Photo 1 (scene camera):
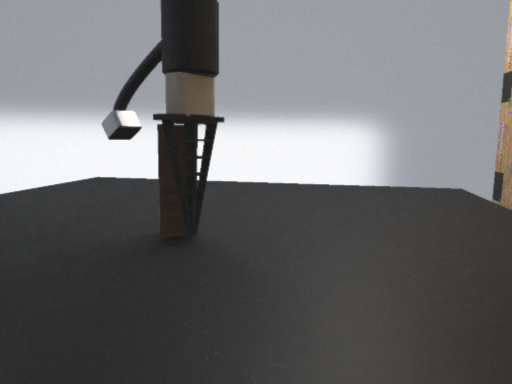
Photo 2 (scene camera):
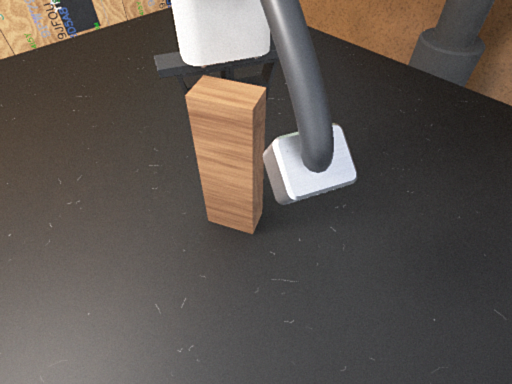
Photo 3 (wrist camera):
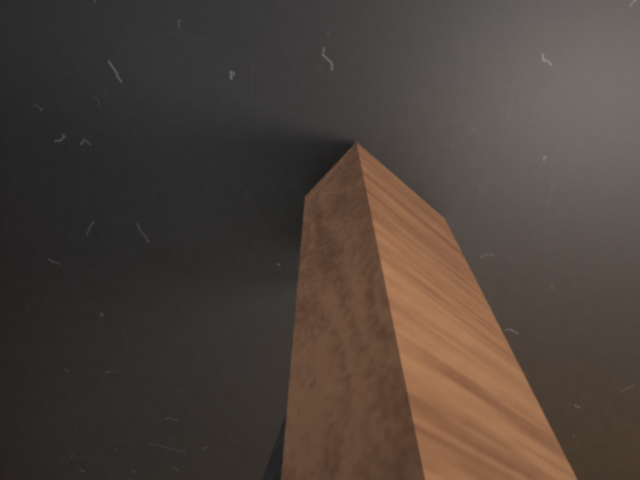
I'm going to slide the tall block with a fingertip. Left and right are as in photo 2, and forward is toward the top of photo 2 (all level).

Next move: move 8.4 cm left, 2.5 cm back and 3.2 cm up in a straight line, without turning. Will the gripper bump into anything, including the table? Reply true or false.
false
